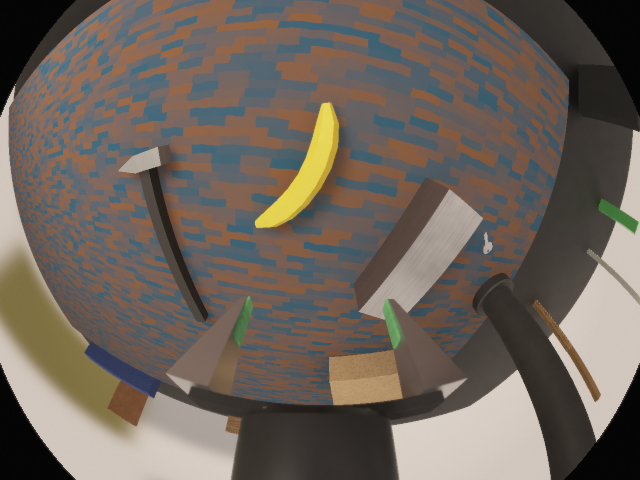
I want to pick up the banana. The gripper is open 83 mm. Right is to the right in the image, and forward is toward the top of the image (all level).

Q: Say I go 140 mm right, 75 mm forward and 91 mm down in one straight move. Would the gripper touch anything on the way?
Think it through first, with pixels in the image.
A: Path of the gripper's tip: (317, 305) to (461, 169)
Height above the table: 124 mm to 33 mm
Nothing is in the way.
Answer: No
